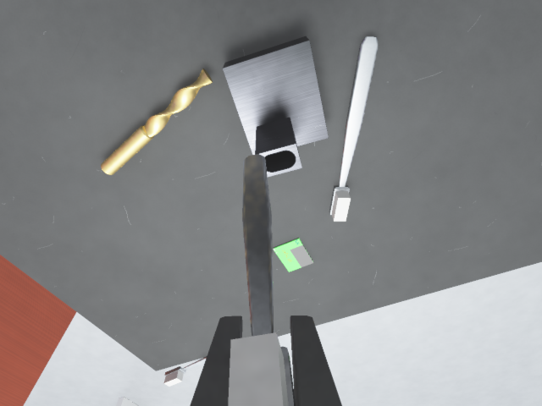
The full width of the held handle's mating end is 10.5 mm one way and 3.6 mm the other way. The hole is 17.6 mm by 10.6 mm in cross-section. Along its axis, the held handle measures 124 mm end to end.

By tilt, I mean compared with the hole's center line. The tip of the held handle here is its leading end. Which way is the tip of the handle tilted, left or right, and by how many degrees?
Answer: Left, 2 degrees
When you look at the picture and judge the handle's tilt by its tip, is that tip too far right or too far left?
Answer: The tip is too far left.
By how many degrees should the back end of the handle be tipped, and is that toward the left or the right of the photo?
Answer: 2°, toward the left.
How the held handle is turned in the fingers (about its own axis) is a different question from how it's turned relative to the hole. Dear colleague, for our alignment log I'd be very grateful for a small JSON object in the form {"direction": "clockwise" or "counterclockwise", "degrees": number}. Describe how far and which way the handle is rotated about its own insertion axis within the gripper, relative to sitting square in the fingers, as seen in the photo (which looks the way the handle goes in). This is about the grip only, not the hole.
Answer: {"direction": "counterclockwise", "degrees": 10}
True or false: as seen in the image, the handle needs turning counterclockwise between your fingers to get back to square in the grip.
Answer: False
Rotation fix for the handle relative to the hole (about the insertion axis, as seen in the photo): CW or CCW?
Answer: CCW
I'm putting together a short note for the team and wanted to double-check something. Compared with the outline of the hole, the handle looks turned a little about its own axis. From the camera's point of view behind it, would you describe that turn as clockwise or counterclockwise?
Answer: Clockwise
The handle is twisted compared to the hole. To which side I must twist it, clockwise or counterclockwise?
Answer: Counterclockwise
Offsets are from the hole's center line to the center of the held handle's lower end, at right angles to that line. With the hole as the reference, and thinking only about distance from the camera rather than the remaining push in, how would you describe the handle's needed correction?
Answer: Further from the camera
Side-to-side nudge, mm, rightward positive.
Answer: 12 mm
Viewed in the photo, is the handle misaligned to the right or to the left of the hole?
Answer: Left
